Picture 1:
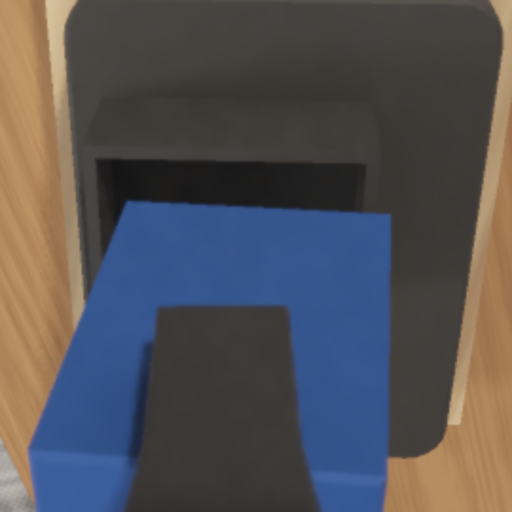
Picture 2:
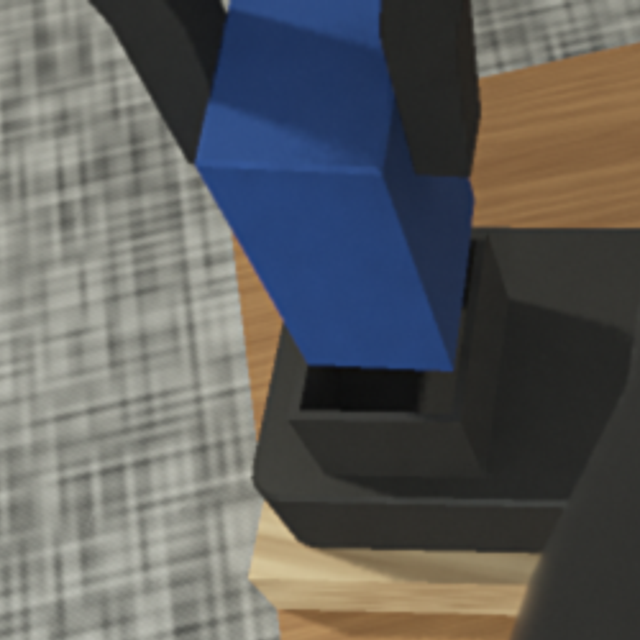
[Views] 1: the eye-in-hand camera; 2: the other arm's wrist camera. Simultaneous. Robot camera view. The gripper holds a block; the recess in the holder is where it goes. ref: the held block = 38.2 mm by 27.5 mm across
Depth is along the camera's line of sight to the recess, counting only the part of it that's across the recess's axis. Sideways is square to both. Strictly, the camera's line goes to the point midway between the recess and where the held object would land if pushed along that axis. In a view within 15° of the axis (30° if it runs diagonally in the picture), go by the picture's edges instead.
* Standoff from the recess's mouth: 7.2 mm
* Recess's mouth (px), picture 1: (229, 252)
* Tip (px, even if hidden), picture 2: (394, 281)
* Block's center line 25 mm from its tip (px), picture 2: (362, 202)
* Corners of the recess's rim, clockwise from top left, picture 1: (95, 158), (366, 163), (352, 339), (106, 332)
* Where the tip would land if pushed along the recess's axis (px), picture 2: (404, 304)
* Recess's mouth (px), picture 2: (390, 323)
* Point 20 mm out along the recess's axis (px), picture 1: (222, 314)
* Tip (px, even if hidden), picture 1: (256, 287)
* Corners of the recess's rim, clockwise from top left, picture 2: (332, 238), (476, 239), (451, 413), (298, 410)
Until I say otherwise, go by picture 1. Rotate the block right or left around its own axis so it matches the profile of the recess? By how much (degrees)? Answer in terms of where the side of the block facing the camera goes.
0°
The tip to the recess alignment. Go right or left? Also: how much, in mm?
4.6 mm left
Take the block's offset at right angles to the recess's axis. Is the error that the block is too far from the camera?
Yes
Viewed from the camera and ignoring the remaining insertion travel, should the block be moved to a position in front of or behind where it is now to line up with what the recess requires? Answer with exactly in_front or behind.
in_front
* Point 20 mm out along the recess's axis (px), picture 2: (359, 259)
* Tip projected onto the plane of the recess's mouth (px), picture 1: (257, 266)
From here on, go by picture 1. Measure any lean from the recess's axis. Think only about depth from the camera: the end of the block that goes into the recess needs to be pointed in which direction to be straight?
Away from the camera
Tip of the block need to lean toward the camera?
No
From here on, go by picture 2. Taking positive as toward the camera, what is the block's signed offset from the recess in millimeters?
-2.9 mm
